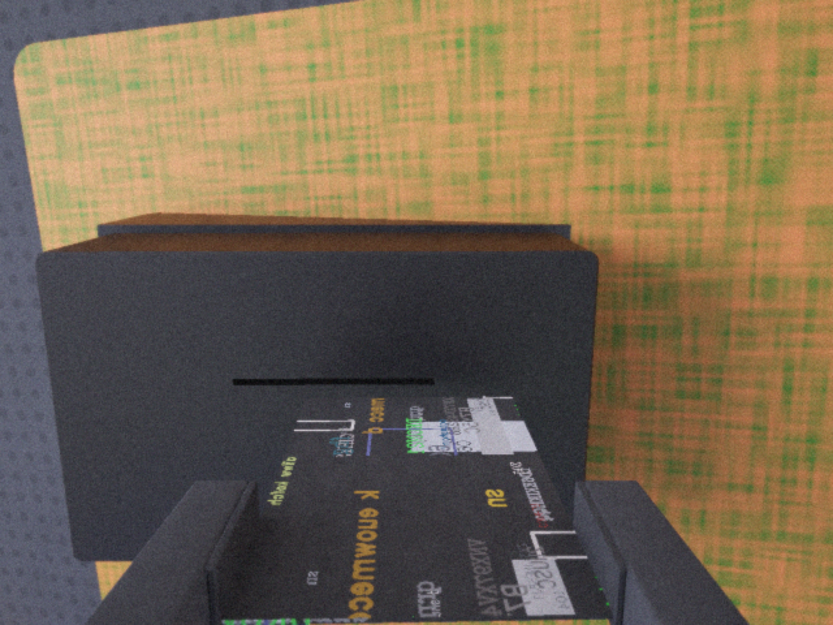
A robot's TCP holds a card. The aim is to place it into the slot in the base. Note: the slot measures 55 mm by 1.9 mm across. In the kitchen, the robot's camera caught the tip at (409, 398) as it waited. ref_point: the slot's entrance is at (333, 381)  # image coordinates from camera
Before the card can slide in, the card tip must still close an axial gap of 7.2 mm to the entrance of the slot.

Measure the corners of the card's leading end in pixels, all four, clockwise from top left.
(311, 398), (506, 396), (506, 399), (311, 401)
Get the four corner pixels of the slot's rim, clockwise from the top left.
(234, 378), (433, 378), (432, 384), (234, 385)
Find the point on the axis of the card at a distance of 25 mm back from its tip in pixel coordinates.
(411, 438)
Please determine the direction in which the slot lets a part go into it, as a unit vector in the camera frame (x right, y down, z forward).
[-0.01, -0.23, 0.97]
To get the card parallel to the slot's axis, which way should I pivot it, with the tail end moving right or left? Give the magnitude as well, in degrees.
Left, 1°
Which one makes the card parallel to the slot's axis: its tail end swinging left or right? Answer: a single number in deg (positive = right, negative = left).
-1
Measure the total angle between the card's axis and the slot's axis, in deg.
1°
